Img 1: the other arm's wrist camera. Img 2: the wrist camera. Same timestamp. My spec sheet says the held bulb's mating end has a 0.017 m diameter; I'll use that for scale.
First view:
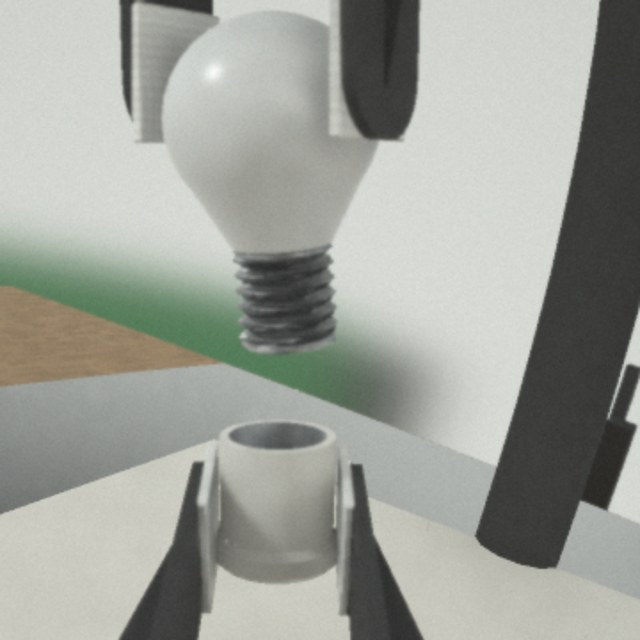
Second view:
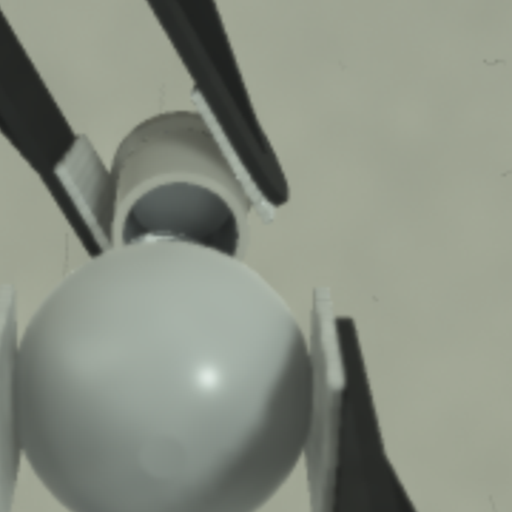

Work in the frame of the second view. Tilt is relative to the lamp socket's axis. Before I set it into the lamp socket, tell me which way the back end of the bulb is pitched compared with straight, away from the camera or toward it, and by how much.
Toward the camera by 7°
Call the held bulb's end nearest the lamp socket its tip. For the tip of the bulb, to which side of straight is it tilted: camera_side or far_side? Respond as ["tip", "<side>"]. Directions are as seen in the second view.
["tip", "far_side"]
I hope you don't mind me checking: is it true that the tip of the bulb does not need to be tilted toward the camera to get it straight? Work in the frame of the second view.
No
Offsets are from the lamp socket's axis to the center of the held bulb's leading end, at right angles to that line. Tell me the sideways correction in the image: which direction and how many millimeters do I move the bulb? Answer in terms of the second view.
Right, 2 mm
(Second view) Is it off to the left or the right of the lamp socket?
left
